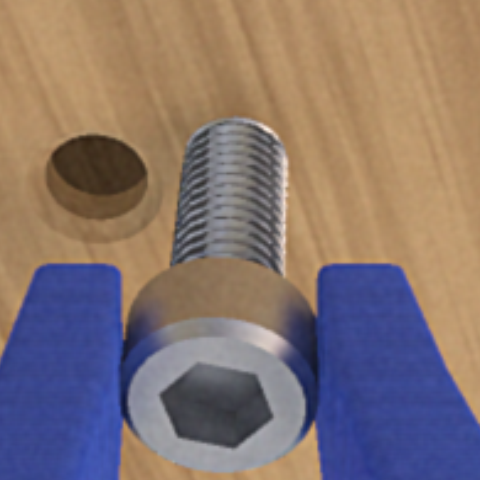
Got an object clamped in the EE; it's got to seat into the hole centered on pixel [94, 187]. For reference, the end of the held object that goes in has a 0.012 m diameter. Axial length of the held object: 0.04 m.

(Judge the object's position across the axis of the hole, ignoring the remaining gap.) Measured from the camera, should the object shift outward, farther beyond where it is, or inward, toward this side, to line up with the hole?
Outward

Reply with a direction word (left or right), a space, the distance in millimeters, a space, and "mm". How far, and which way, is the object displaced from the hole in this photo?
right 15.7 mm

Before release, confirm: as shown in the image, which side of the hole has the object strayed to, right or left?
Right
